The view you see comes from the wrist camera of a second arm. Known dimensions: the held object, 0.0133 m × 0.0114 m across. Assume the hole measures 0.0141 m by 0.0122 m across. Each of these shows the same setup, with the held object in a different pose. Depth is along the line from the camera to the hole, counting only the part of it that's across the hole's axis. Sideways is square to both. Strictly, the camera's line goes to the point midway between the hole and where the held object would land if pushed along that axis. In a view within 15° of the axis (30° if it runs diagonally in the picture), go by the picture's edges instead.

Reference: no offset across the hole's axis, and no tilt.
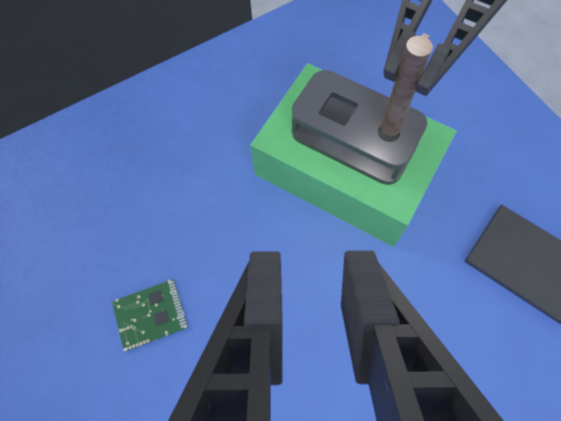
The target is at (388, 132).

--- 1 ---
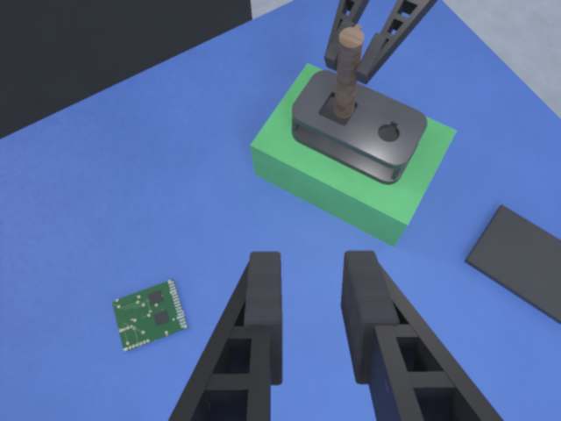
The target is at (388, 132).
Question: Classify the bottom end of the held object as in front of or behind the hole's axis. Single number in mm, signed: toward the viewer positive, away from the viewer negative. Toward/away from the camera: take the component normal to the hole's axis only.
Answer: -6.6

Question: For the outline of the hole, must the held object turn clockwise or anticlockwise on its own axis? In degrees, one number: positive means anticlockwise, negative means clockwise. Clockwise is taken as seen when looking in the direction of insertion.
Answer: 0

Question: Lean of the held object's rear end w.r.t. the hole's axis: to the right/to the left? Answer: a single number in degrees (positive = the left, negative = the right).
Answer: 1

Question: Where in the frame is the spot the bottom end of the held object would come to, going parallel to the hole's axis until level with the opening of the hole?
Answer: (343, 112)

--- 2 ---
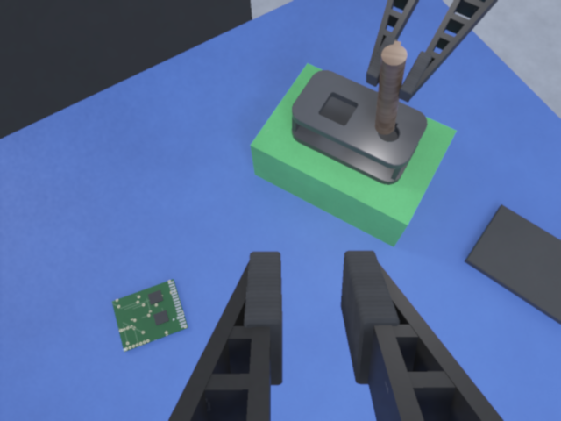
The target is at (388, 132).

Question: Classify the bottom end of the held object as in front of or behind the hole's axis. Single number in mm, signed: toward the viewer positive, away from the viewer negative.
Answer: -2.7

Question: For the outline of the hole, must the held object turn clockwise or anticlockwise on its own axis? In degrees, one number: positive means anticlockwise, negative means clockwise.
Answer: -13

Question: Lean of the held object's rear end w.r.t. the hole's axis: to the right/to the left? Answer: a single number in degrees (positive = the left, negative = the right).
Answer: 5

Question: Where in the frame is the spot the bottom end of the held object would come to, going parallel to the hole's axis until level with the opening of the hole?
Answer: (384, 126)

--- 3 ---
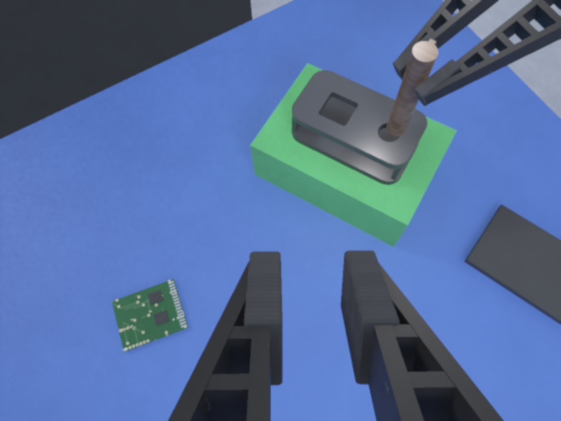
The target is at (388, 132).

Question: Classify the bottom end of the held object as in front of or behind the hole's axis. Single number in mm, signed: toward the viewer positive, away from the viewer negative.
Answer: -2.1

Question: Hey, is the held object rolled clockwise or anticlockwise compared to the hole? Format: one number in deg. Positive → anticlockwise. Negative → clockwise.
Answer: -5

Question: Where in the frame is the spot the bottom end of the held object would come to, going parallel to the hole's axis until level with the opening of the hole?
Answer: (395, 131)

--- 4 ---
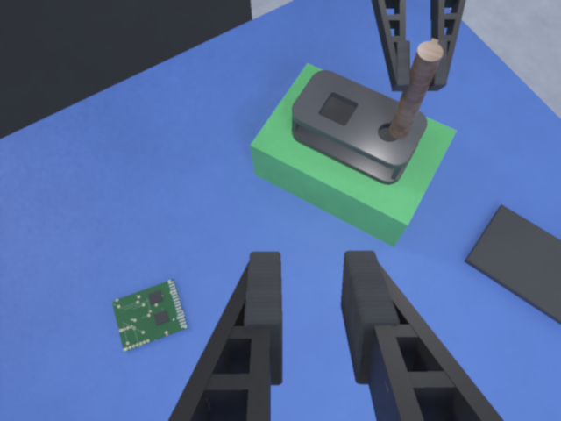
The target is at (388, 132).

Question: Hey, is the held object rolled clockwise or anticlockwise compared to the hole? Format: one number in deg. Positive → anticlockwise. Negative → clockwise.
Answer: 6

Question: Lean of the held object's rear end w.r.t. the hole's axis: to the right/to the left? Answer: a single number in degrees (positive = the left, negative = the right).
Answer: 0

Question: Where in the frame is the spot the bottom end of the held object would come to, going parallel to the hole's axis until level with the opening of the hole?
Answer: (398, 133)

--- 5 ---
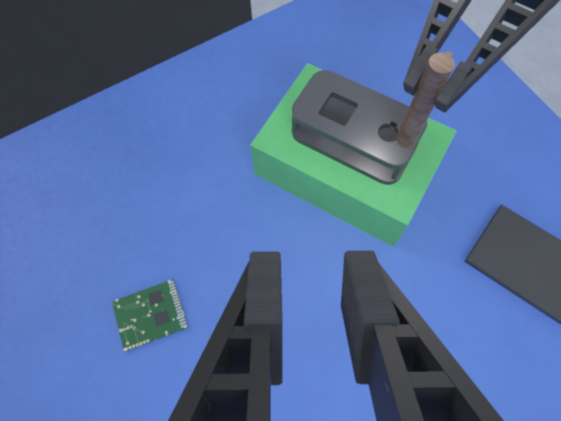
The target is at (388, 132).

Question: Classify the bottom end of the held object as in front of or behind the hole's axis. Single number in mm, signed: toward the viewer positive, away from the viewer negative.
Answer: 1.6

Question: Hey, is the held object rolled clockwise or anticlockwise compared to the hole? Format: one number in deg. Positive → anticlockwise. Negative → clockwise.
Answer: -8

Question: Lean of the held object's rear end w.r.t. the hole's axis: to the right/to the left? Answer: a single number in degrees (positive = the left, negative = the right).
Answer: -1

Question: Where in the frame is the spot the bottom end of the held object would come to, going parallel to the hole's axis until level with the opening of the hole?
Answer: (405, 140)
